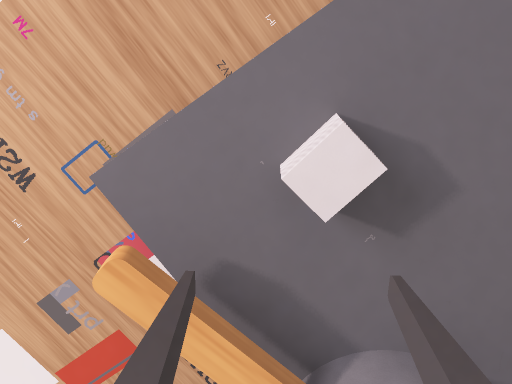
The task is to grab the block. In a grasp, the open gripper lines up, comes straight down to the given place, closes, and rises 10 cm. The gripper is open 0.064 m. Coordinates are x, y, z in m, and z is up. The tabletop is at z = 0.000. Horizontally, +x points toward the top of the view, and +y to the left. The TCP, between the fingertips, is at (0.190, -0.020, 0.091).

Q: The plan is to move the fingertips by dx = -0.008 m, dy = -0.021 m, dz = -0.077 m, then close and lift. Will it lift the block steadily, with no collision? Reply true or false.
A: false
